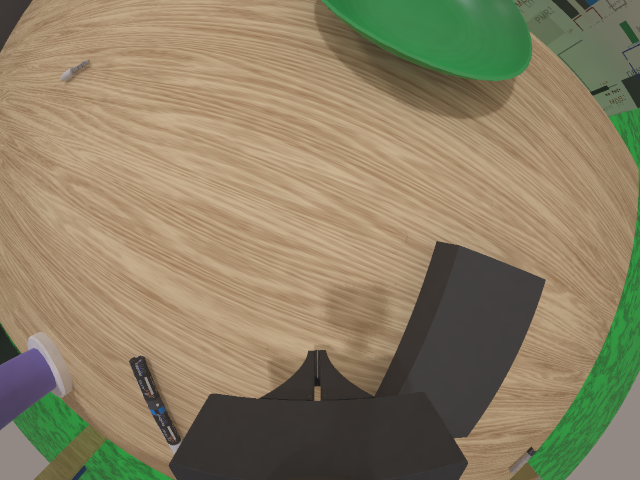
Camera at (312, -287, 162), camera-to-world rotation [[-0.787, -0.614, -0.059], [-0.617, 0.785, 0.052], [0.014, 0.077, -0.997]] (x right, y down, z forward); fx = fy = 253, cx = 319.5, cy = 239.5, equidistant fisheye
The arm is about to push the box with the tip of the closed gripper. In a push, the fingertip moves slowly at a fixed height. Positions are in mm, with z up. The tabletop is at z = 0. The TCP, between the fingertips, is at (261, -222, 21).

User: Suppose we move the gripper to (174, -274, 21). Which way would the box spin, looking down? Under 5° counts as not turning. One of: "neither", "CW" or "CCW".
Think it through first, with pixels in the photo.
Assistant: The push goes from (317, 354) to (457, 357).
In the photo, it goes mostly right.
The center of mass is at (460, 355). Projected to the push's height, it's at (464, 359).
The push's line passes through the center of mass.
Pushing right, through the center of mass, slides it with almost no turn.
Answer: neither
